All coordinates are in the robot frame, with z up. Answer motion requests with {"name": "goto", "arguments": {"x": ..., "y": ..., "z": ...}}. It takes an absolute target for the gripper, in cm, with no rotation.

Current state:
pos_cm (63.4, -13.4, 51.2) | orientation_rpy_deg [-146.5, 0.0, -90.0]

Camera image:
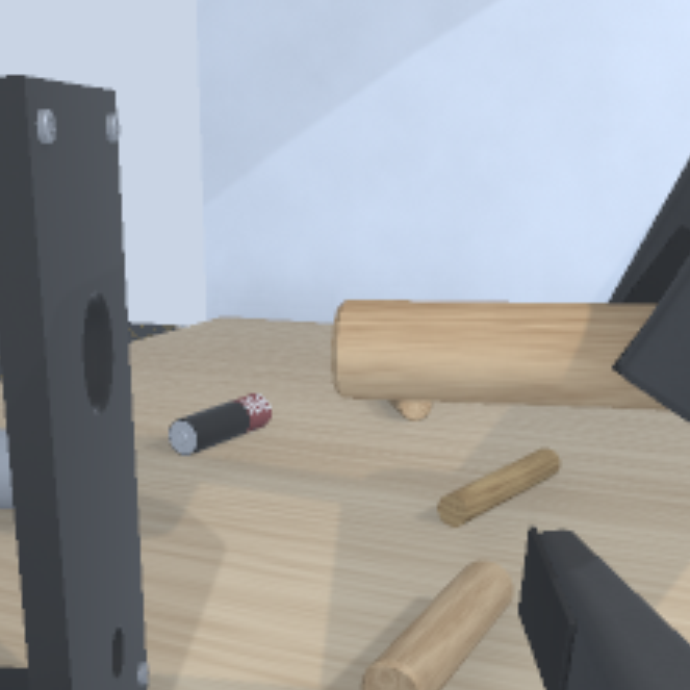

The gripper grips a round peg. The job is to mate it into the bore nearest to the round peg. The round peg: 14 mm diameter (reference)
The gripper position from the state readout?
(63.4, -13.4, 51.2)
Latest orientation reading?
[-146.5, 0.0, -90.0]
